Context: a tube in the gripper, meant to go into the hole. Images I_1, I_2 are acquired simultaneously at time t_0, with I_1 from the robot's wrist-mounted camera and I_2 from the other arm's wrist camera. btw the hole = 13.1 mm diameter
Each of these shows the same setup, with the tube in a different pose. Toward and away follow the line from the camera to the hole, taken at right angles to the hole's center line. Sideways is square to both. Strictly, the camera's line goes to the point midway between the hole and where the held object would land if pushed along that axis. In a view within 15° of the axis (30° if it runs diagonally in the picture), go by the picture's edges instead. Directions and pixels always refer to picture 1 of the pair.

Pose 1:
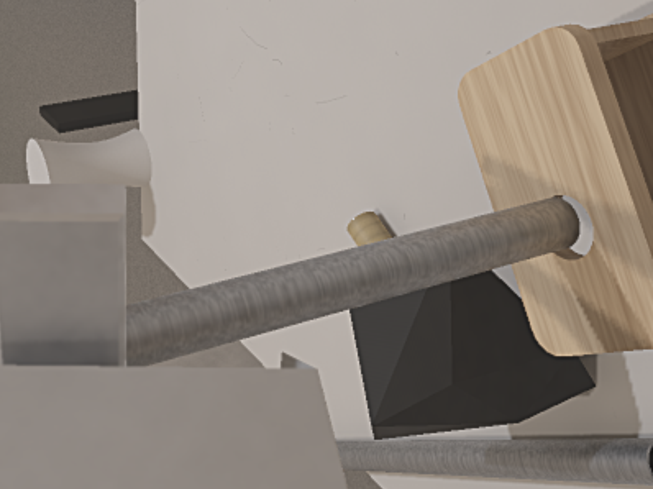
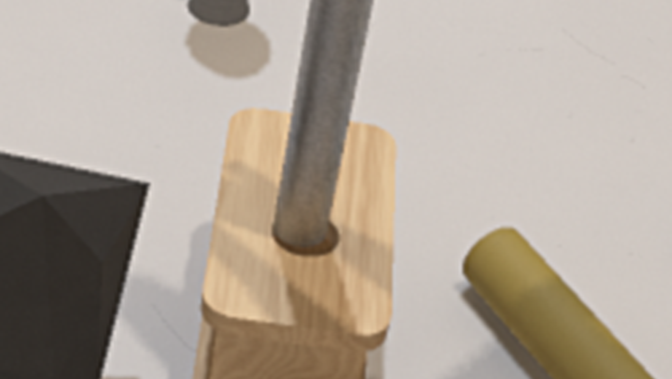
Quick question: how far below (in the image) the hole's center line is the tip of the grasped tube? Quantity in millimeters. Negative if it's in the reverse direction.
-1.2
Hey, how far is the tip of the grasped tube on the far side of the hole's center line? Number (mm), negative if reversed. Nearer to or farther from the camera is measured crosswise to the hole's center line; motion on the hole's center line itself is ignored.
1.1
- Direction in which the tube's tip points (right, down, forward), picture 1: [0.92, -0.20, 0.34]
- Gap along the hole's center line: 0.2 mm

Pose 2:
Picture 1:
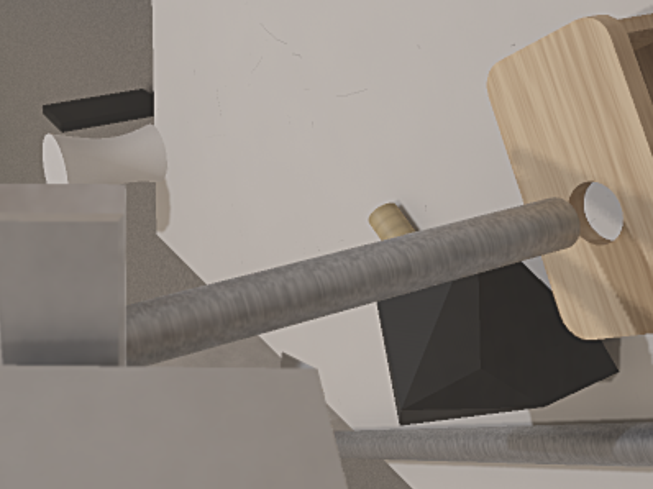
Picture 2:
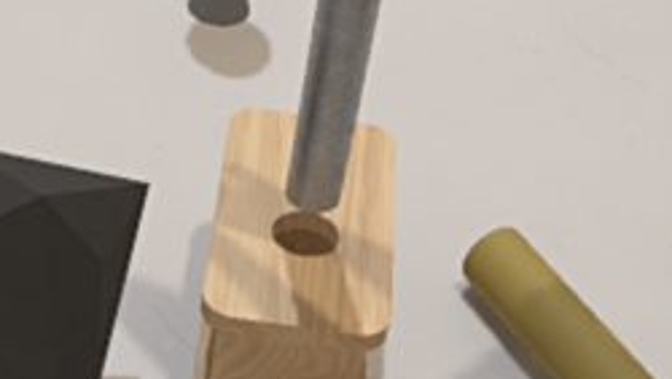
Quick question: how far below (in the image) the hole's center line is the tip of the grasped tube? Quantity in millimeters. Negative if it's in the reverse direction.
0.0
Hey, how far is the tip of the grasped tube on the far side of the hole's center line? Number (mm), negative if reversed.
0.0
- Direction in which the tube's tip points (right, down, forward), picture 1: [0.92, -0.20, 0.34]
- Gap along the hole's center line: 9.6 mm

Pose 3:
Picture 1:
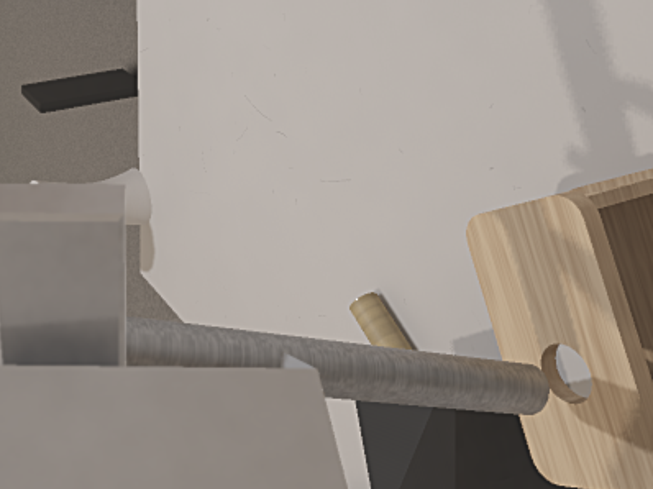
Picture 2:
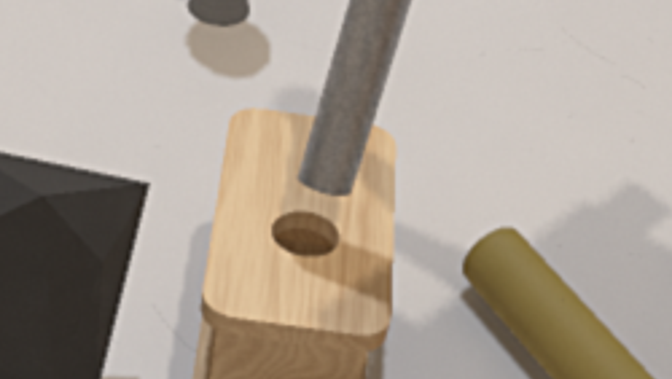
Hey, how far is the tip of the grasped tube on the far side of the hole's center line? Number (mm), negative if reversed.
-1.7
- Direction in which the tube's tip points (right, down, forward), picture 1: [0.90, 0.16, 0.41]
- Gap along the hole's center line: 12.2 mm

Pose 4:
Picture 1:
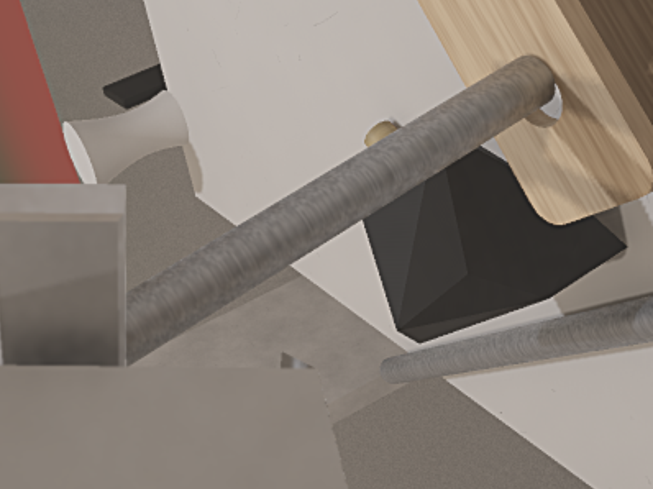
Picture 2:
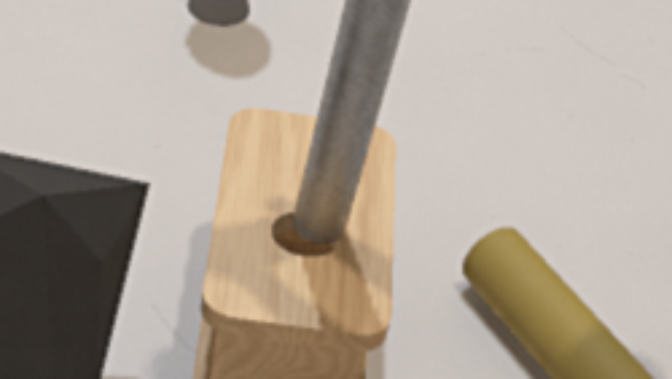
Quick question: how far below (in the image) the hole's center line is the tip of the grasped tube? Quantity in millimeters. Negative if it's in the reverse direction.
-3.0
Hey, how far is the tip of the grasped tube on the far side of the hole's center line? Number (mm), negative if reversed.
-2.2
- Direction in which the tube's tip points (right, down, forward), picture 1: [0.83, -0.47, 0.29]
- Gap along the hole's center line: 0.7 mm

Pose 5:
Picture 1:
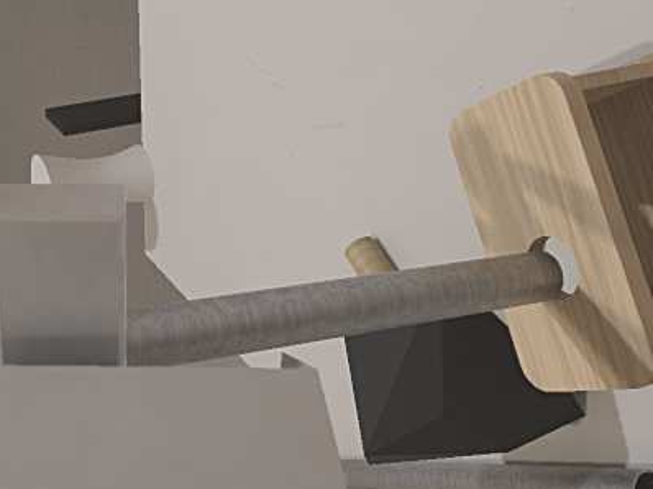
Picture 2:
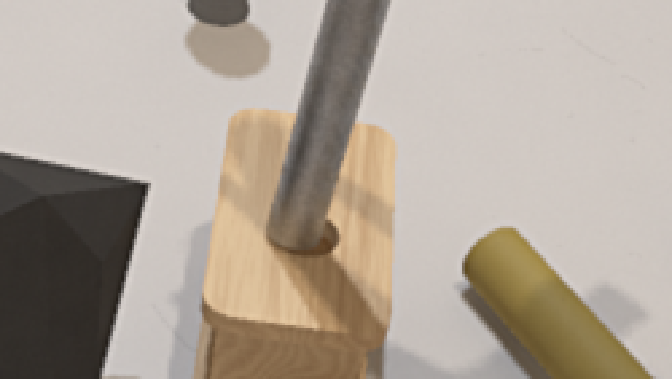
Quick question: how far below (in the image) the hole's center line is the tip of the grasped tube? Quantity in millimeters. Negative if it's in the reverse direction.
1.0
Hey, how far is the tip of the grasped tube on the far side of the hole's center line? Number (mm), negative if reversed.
2.4
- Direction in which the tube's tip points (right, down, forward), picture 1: [0.91, -0.09, 0.40]
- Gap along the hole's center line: 0.8 mm
